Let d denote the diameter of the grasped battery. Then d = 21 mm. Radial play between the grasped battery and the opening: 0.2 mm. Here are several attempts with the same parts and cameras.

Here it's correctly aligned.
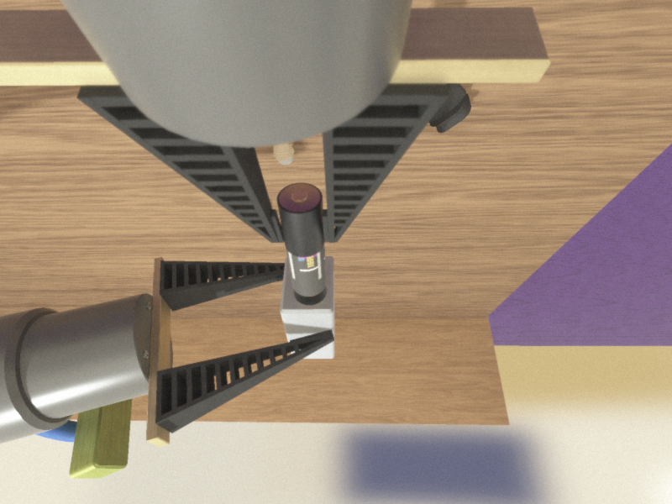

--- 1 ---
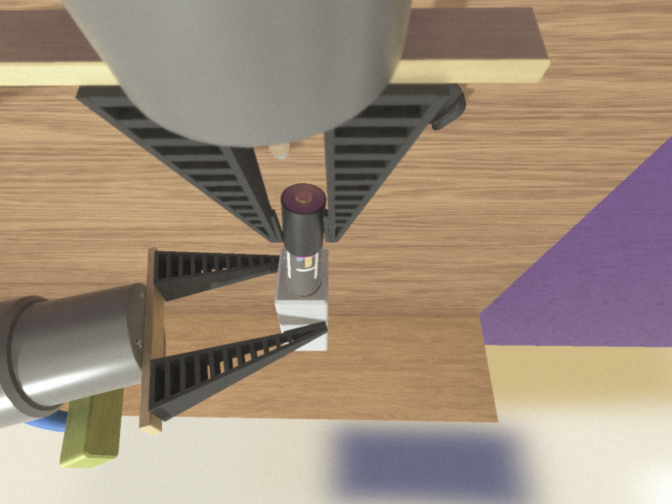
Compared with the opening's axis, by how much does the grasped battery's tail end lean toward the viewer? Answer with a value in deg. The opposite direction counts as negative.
1.0
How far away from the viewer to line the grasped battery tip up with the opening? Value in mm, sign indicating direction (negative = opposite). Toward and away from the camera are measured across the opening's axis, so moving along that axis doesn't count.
4.4
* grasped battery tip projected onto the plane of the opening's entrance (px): (303, 287)

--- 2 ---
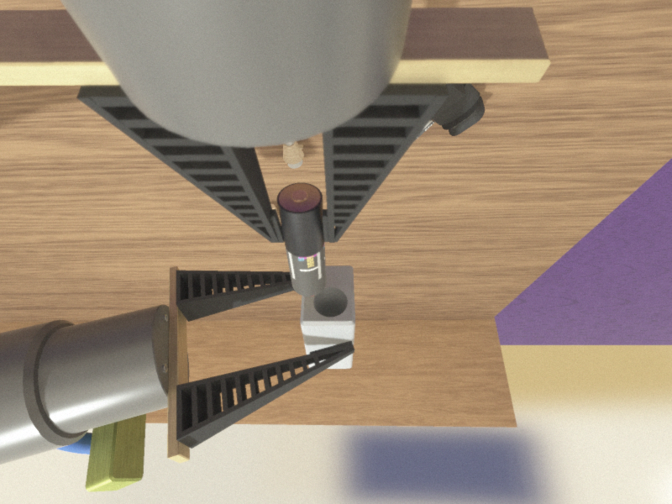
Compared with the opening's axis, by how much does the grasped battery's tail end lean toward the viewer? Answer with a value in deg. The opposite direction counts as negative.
-0.1
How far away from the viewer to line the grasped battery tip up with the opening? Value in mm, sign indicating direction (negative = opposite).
-9.1
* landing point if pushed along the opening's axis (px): (310, 291)
